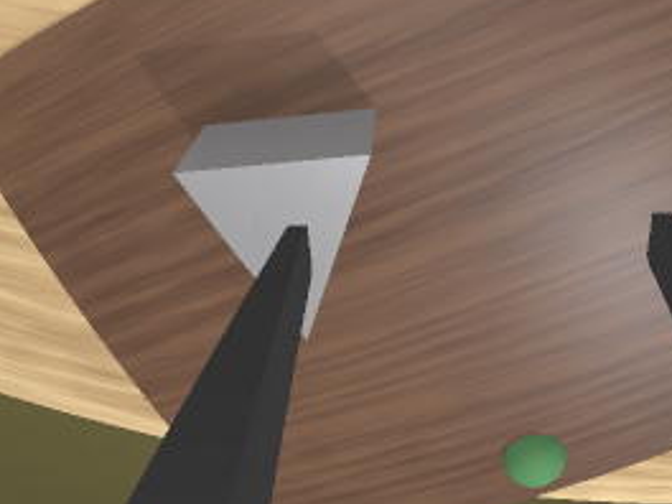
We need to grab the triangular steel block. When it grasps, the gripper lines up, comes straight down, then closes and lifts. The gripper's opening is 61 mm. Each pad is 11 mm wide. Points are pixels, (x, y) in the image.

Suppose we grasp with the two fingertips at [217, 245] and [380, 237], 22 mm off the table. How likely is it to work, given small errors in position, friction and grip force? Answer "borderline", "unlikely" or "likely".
borderline
